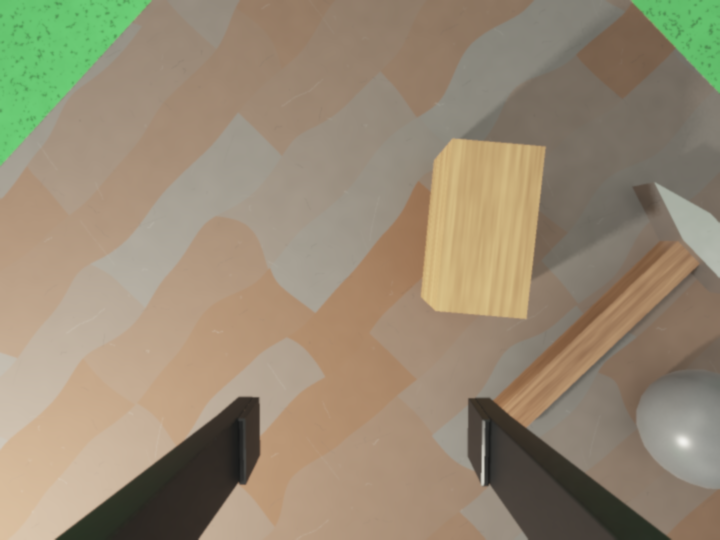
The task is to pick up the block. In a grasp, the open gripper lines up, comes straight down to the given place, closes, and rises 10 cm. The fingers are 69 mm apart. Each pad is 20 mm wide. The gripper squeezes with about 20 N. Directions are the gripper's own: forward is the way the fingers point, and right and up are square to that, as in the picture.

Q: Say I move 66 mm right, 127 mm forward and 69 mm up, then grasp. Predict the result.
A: It's held firmly, and lifts cleanly.
